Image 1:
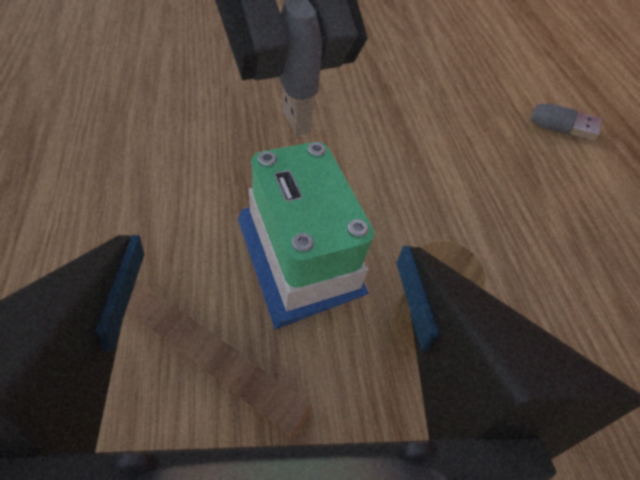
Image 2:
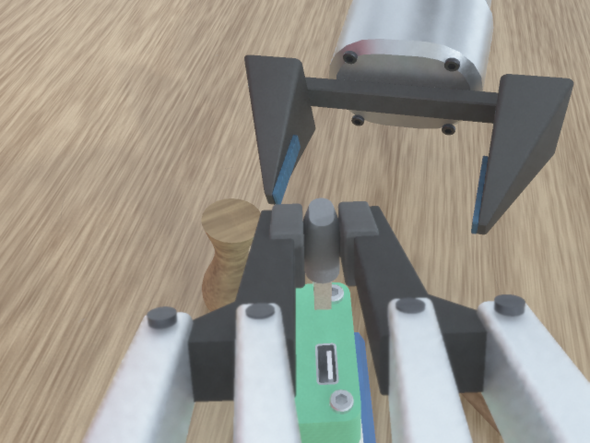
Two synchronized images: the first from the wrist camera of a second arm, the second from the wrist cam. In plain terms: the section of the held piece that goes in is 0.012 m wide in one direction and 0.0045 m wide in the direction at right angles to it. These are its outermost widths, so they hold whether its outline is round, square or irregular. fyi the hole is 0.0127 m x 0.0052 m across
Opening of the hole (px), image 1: (288, 185)
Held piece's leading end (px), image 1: (296, 121)
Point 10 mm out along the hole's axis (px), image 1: (289, 165)
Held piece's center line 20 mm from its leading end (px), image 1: (298, 54)
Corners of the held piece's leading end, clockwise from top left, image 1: (282, 109), (297, 106), (311, 133), (296, 136)
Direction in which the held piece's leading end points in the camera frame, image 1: [-0.07, 0.55, 0.83]
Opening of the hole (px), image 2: (326, 363)
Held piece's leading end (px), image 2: (321, 291)
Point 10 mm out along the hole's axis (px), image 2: (325, 345)
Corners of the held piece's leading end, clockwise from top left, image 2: (312, 274), (329, 274), (331, 309), (314, 310)
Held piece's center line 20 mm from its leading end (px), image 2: (321, 242)
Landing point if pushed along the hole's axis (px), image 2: (326, 353)
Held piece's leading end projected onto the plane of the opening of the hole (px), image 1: (291, 192)
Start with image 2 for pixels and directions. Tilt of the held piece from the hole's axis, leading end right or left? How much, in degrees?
2° left
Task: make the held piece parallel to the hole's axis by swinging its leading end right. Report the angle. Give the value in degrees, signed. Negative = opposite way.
+2
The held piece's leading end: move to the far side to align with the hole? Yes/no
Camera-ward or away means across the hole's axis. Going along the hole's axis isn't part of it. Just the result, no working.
No
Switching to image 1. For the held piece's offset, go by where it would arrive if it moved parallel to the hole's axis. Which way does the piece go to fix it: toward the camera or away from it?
Away from the camera, 3 mm.
